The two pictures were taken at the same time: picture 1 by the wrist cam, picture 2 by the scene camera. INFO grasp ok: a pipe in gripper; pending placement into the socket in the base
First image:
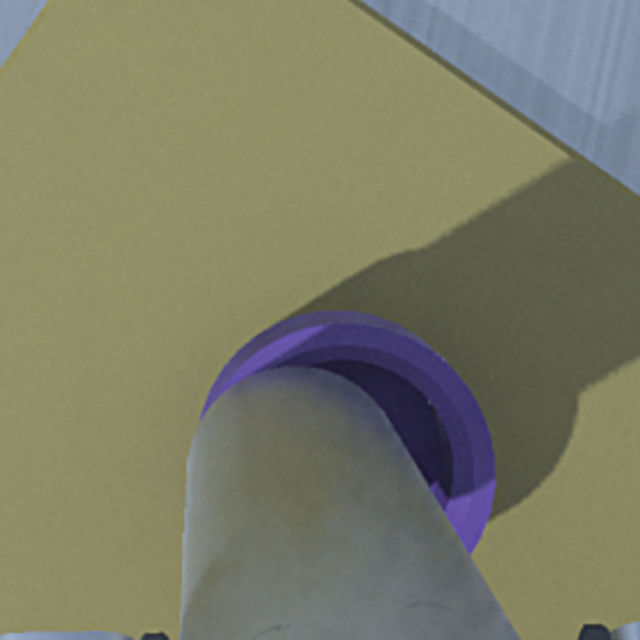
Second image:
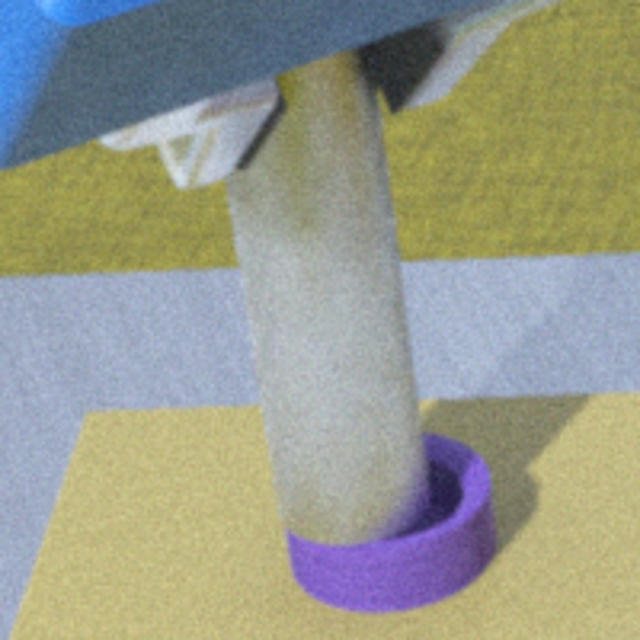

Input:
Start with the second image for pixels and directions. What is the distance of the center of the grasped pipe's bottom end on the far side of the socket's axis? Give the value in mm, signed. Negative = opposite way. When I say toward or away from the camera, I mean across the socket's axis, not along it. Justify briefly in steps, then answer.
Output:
The second image: tip at x=354, y=501, socket at x=385, y=489
The first image: tip at x=295, y=473, socket at x=345, y=472
Let g be the gap along the axis, d the offset away from the second image's camera, and s the offset to the right in the second image
s ≈ -4.7 mm
In the second image it looks -1.1 mm out along the axis: 0.83 g + 0.55 d = -1.1
In the first image it looks -1.7 mm out along the axis: 0.24 g - 0.68 d + 0.69 s = -1.7
Solving: g = 0.1 mm, d = -2.2 mm
So: -2.2

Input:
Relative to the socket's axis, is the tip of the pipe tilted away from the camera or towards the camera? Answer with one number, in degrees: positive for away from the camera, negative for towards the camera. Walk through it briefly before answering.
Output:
If it were straight, the pipe would be seen about 56° from end-on
It's seen about 56° from end-on
Its tail end leans 56 - 56 = 0°
So: 0

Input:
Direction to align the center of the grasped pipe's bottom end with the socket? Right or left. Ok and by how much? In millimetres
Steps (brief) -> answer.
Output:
Tip at x=354, y=501, socket at x=385, y=489
Gap along the axis ≈ 0.1 mm
Pushed straight in, it lands at x=354, y=502
Its miss has a component of 32.5 px left
Scale that way ≈ 6.84 px/mm
Offset = 32.5 / 6.84 = 4.8 mm
So: 4.8 mm right

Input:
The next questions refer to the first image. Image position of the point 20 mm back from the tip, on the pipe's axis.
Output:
x=307, y=524

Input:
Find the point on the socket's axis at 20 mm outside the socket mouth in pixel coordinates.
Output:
x=365, y=522

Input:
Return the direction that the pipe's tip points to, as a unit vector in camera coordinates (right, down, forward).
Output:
[0.01, 0.01, 1.00]

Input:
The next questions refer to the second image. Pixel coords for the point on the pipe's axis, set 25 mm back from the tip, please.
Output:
x=333, y=357

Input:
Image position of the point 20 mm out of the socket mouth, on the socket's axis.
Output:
x=369, y=374

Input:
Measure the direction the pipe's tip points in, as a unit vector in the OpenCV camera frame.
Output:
[0.07, 0.85, 0.52]

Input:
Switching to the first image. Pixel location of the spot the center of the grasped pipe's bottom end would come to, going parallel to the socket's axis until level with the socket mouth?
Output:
x=294, y=473
